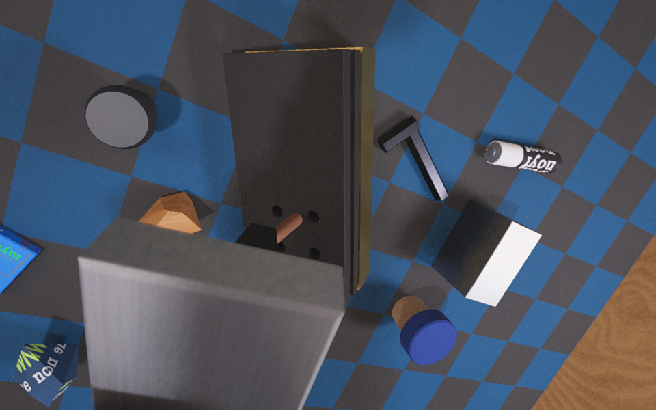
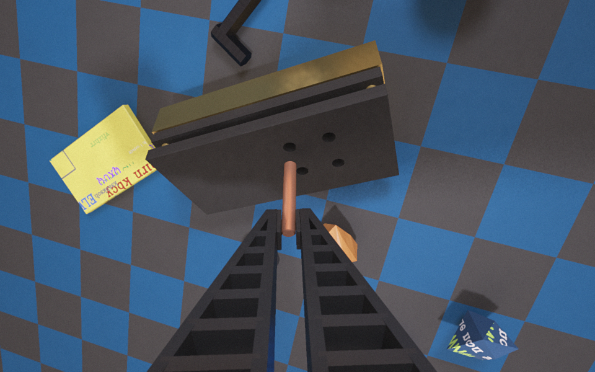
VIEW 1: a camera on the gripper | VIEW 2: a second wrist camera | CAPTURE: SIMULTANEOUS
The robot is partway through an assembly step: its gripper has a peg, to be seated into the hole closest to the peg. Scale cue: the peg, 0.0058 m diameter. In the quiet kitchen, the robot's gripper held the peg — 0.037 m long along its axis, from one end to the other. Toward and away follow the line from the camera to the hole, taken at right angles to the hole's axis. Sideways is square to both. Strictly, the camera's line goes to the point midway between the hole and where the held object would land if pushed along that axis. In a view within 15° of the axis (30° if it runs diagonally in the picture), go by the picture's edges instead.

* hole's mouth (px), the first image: (312, 217)
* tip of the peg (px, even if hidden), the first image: (297, 218)
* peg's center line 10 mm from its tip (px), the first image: (286, 227)
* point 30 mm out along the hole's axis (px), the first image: (279, 247)
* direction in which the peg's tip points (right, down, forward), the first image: [0.38, -0.34, 0.86]
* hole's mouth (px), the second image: (289, 147)
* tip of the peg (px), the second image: (290, 164)
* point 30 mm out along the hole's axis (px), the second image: (289, 200)
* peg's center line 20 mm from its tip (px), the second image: (289, 199)
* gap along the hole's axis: 6.5 mm
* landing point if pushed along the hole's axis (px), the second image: (290, 154)
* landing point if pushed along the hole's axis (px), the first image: (303, 212)

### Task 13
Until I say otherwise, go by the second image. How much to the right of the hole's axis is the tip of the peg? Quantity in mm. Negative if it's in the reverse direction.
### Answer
+0.3

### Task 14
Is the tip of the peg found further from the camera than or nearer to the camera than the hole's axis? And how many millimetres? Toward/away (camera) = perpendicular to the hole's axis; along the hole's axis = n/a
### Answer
4.8 mm further
